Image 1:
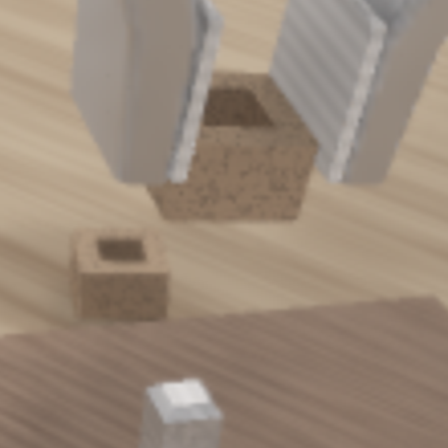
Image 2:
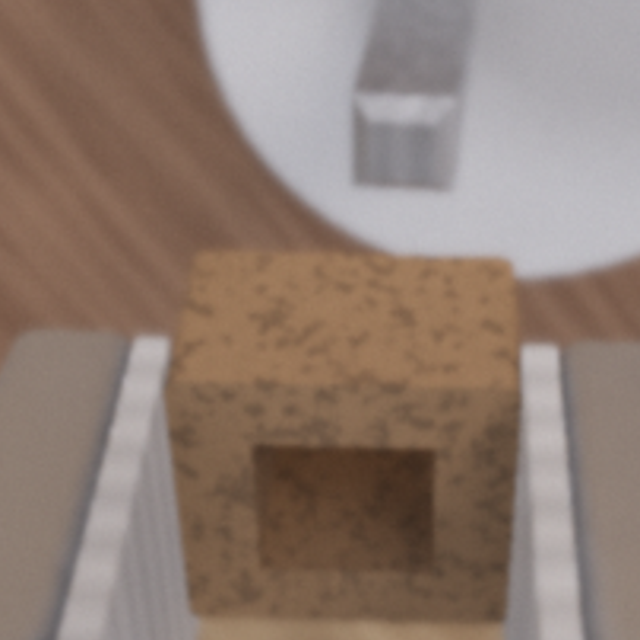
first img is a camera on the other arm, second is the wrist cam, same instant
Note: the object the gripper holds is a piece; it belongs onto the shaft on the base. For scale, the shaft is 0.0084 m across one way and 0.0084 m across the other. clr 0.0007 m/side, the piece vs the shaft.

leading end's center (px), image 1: [208, 182]
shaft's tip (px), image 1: [185, 392]
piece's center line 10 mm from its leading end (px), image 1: [225, 115]
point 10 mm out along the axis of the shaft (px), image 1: [193, 331]
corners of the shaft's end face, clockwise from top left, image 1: [161, 384], [196, 380], [209, 401], [173, 405]
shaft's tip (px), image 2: [401, 152]
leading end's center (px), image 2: [355, 372]
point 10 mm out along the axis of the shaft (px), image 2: [389, 216]
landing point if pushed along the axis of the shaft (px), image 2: [403, 133]
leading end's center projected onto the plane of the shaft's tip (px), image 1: [182, 386]

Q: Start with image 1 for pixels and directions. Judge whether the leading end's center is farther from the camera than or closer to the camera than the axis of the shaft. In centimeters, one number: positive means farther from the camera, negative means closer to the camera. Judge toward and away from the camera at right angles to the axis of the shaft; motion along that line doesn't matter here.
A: 0.2

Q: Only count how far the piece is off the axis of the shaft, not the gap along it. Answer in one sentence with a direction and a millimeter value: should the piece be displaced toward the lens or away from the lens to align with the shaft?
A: It should be displaced 2 mm toward the lens.

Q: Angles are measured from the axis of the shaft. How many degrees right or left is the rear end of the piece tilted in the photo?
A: 5.9° right.

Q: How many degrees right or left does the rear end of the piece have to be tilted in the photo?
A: 5.9° left.

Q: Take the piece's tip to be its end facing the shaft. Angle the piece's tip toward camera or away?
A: toward

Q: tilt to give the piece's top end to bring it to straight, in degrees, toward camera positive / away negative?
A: -3.8°

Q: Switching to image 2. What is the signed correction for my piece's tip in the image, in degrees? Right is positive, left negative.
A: 4.8°
